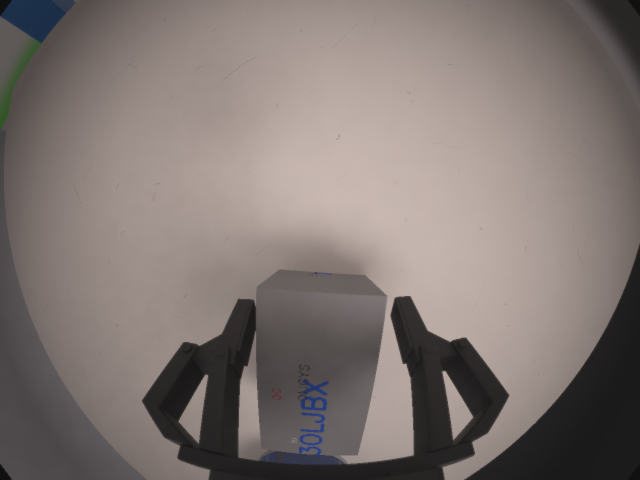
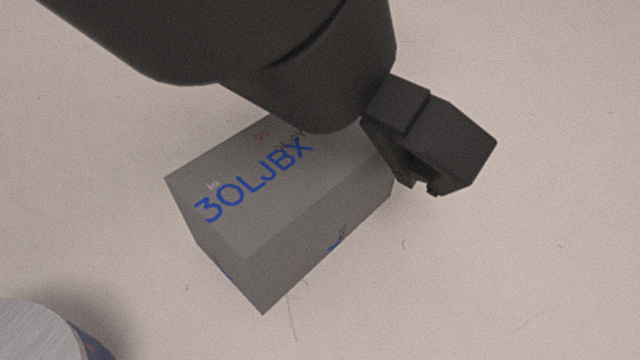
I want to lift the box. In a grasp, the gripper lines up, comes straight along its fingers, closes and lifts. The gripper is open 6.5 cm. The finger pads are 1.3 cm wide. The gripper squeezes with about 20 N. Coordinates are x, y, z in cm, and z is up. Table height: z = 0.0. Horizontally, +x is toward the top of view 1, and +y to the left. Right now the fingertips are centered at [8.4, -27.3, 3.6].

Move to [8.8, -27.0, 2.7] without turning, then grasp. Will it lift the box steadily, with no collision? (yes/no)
yes

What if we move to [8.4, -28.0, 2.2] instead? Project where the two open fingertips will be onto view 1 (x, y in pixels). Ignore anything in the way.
[276, 301] and [397, 298]
